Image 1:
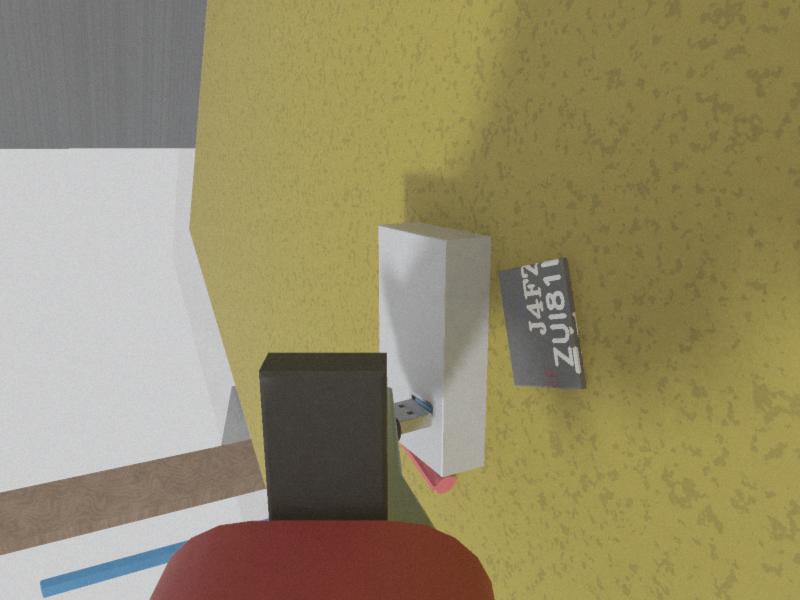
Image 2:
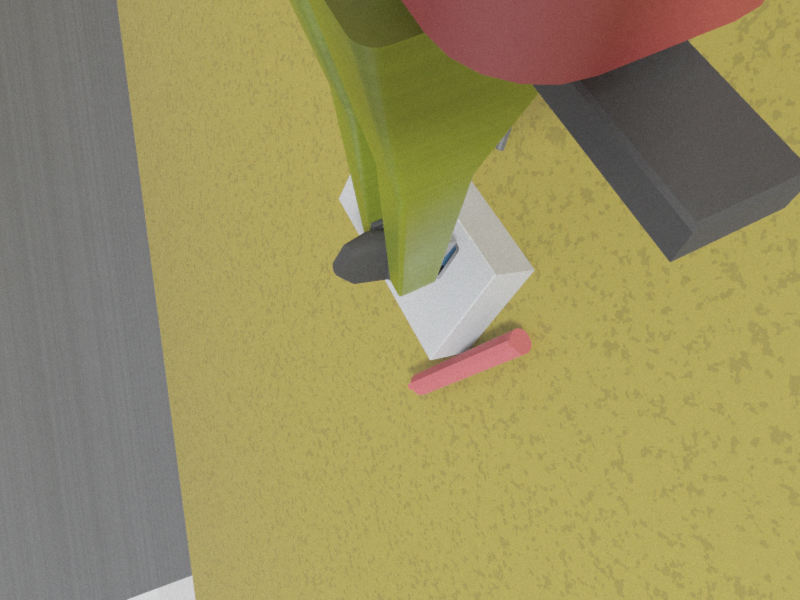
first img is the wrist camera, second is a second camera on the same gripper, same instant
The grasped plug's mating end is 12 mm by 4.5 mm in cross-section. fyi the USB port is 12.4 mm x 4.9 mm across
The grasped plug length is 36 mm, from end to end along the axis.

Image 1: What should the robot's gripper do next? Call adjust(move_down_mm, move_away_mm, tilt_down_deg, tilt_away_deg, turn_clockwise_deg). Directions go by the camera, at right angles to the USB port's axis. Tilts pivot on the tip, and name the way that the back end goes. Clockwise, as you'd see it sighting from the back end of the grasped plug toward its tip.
adjust(-1.5, 3.2, -2, 0, -3)
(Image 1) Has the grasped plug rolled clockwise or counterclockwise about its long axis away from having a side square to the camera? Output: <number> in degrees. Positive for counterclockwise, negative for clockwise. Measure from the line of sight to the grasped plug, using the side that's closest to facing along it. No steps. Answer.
-31
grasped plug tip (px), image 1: (421, 412)
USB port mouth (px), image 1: (421, 407)
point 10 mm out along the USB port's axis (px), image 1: (393, 413)
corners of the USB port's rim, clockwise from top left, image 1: (411, 393), (431, 406), (431, 421), (411, 407)
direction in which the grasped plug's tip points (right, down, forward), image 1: [0.87, -0.14, 0.47]
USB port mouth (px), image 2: (443, 256)
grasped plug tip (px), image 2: (443, 248)
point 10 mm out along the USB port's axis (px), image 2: (417, 259)
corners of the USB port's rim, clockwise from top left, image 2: (448, 236), (456, 248), (438, 275), (430, 263)
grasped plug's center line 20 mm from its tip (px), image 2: (390, 254)
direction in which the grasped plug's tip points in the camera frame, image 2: [0.78, -0.13, 0.61]
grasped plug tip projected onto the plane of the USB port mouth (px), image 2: (448, 248)
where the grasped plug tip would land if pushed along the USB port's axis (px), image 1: (426, 410)
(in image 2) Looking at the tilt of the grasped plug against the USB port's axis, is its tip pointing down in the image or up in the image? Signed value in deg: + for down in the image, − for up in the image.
-1
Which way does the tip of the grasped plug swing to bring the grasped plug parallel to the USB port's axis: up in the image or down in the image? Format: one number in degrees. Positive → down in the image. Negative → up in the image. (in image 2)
1
